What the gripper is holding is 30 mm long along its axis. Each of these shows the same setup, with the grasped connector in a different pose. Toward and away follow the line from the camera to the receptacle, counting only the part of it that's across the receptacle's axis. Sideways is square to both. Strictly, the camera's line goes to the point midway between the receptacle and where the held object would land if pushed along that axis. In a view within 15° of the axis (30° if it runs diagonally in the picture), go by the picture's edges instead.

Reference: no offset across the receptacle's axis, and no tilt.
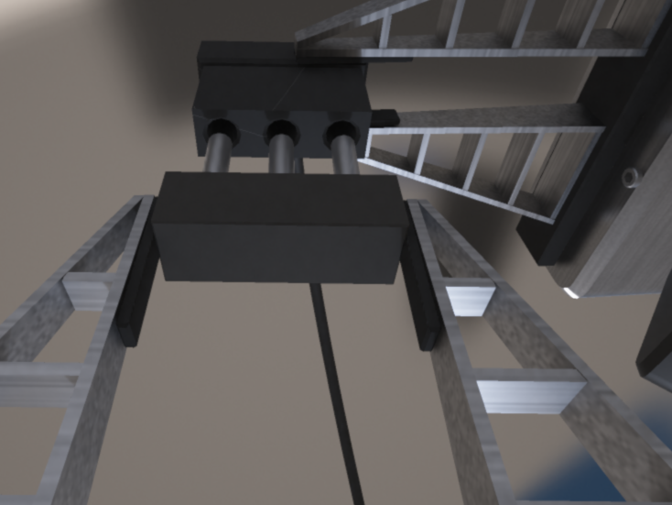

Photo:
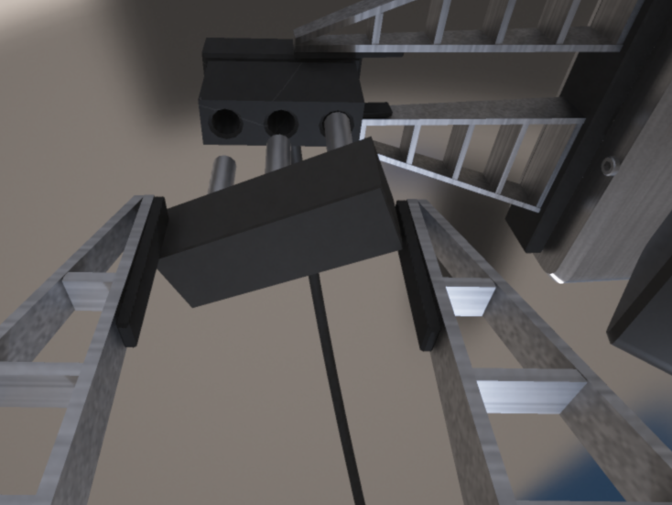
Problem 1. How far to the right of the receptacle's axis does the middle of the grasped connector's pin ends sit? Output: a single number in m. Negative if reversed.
-0.0004

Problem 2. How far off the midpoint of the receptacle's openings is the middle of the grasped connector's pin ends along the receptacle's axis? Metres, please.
0.0118 m

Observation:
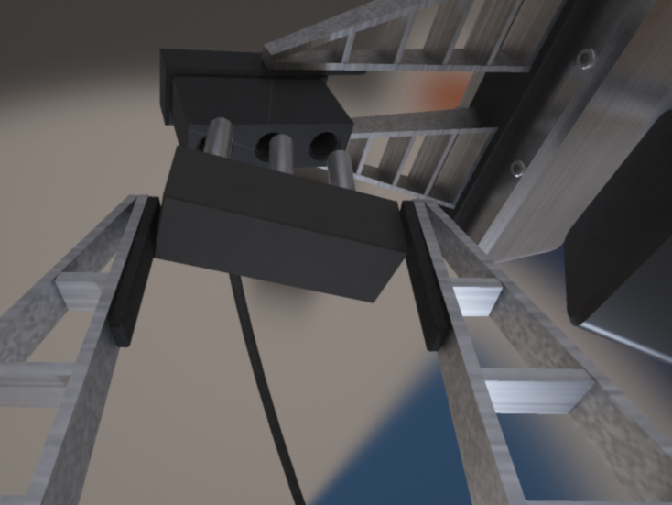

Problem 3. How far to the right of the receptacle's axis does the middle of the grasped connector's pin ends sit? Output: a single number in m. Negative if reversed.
0.0019

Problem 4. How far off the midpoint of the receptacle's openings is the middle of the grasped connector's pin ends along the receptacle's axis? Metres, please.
0.0045 m

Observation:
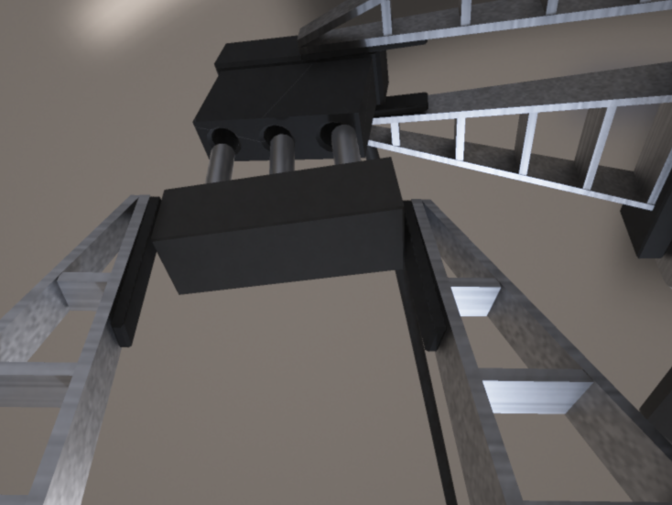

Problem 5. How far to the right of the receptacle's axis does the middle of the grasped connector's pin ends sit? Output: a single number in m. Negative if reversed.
0.0013

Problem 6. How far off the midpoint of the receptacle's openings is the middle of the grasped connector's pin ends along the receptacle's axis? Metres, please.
0.0038 m

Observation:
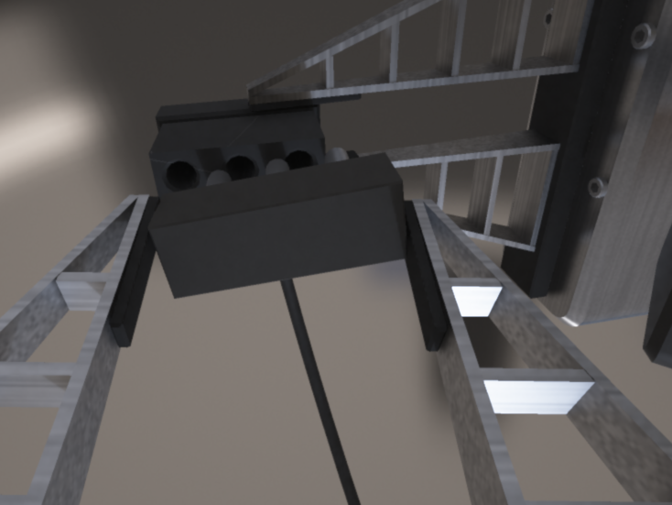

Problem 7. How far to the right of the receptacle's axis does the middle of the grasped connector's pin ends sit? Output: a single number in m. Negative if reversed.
0.0075

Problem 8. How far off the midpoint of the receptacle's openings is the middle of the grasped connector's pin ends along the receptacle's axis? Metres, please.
0.0006 m
